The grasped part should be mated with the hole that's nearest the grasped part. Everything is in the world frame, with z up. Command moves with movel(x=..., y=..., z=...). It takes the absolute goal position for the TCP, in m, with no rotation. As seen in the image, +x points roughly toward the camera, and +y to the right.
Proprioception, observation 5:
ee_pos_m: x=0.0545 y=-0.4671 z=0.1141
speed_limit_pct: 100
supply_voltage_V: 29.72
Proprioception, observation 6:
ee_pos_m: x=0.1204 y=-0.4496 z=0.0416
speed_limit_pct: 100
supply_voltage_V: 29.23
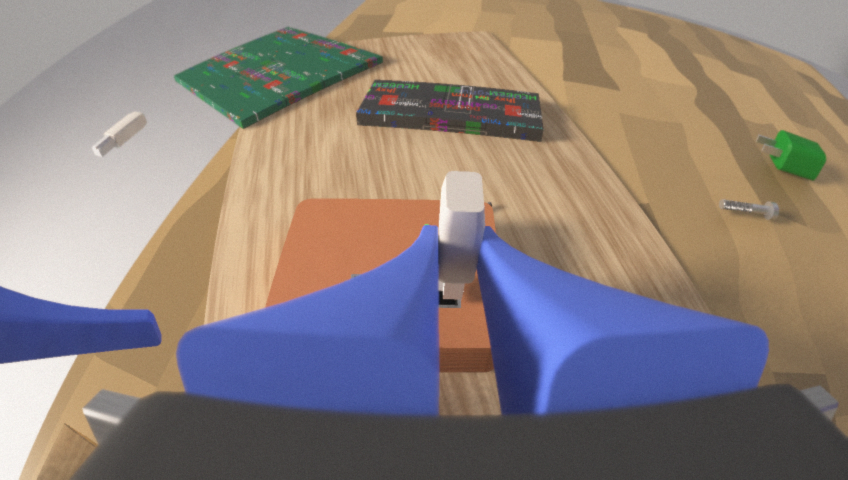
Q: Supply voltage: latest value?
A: 29.23 V
